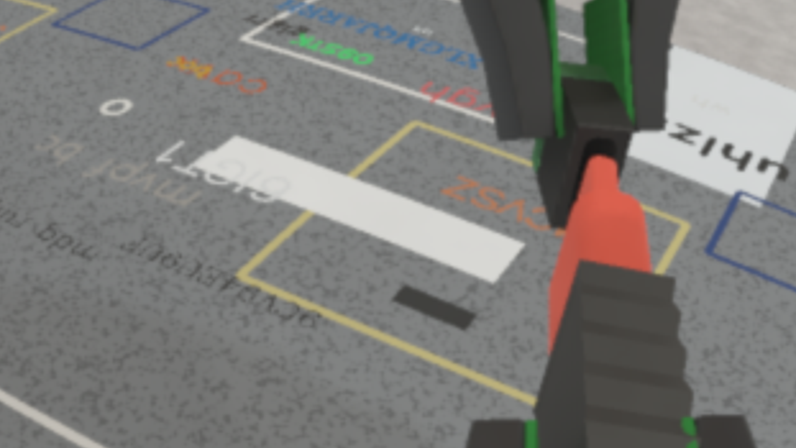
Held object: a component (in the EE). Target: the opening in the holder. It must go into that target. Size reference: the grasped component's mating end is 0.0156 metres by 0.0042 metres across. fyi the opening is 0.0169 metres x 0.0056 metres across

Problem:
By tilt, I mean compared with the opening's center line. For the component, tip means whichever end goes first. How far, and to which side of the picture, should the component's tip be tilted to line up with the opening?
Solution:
8° to the left
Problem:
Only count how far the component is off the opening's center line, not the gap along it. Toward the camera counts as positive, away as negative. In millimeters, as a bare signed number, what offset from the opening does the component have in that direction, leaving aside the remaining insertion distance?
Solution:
4.6
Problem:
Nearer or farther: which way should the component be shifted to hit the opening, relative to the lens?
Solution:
Farther
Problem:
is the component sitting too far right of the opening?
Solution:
no
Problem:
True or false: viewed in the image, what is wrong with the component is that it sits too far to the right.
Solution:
False
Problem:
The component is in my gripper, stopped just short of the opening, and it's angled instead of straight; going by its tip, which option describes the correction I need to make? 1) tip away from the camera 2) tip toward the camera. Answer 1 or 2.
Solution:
2
